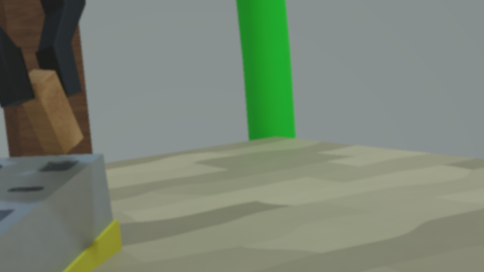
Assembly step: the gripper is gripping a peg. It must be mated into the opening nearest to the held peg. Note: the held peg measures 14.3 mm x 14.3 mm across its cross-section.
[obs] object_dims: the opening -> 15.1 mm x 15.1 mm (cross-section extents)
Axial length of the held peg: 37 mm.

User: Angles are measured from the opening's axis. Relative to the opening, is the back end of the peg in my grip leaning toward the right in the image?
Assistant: No

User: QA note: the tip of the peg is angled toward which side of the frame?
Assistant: Right

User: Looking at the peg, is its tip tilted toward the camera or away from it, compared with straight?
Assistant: away

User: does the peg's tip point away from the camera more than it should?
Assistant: yes

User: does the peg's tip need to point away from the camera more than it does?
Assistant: no

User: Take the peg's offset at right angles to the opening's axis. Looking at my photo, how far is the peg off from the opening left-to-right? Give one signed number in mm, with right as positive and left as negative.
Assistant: +4.6 mm

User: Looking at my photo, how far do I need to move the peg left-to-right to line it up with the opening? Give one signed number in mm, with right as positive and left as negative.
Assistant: -4.6 mm

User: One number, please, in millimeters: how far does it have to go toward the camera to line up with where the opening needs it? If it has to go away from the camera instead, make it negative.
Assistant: +9.8 mm

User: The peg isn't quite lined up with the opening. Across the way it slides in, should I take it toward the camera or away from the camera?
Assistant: toward

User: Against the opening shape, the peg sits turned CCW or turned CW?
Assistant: CW

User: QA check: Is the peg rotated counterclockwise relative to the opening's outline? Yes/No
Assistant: No
